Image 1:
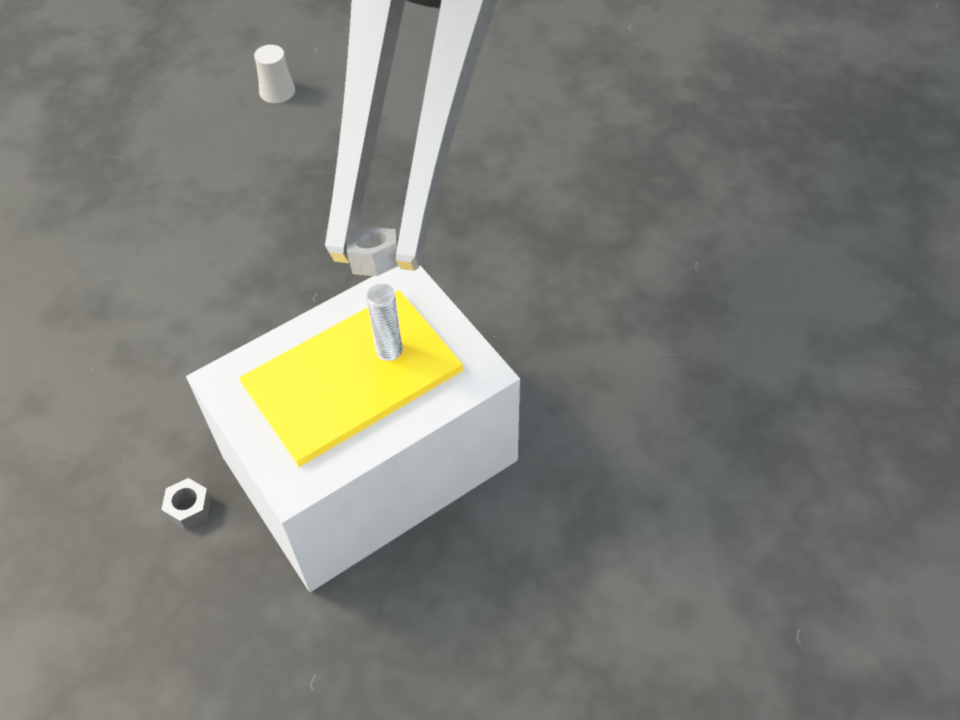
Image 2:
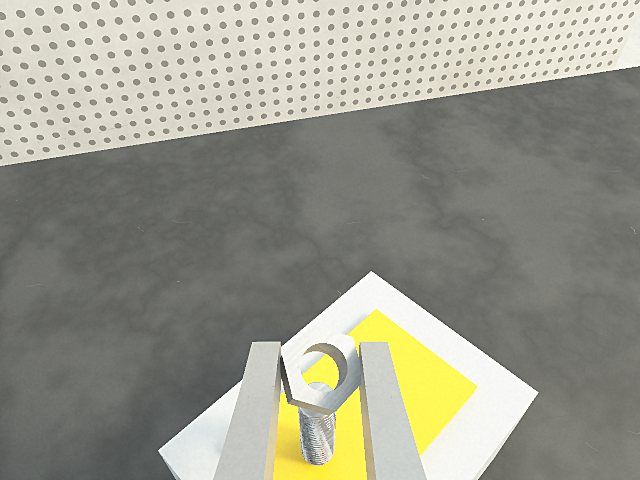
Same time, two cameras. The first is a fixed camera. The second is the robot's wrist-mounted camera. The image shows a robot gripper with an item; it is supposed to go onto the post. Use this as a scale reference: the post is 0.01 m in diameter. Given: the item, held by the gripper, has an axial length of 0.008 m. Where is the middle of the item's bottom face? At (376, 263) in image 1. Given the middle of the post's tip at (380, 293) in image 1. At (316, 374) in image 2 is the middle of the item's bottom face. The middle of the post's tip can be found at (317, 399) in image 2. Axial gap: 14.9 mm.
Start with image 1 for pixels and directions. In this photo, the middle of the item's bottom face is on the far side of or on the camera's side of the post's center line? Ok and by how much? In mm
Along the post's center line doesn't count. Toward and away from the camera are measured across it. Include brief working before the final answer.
Image 1: bottom at (376, 263), post at (380, 293)
Image 2: bottom at (316, 374), post at (317, 399)
Let g be the gap along the axis, d the offset away from image 1's camera, and s the offset to the right in image 1
s ≈ 0.4 mm
In image 1 it looks 10.1 mm out along the axis: 0.63 g + 0.78 d = 10.1
In image 2 it looks 5.4 mm out along the axis: 0.43 g - 0.85 d - 0.3 s = 5.4
Solving: g = 14.8 mm, d = 1.0 mm
=> 1.0 mm to the far side
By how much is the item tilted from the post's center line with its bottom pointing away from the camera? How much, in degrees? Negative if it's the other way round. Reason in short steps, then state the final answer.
If it were straight, the item would be seen about 41° from end-on
It's seen about 61° from end-on
Its rear end leans 61 - 41 = 20° away from the camera, so its bottom points towards the camera
=> -20
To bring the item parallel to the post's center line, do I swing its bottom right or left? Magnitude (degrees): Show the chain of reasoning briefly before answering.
Bottom at (376, 263)
10 mm back along its center line: (370, 236)
If it were straight, that would be at (373, 242)
The difference has a component of 2.4 px left
At about 3.13 px/mm, that's 2.4 / 3.13 = 0.8 mm
Its rear end leans asin(0.8 / 10) = 5° that way, so its bottom points right
=> 5° left
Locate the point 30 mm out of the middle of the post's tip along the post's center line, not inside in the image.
(371, 234)
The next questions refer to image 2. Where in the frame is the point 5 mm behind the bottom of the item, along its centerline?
(320, 369)
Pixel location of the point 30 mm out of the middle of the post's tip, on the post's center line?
(316, 333)
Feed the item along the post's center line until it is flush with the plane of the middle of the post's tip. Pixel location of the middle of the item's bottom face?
(317, 403)
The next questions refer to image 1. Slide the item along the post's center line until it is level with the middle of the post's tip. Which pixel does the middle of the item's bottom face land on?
(381, 291)
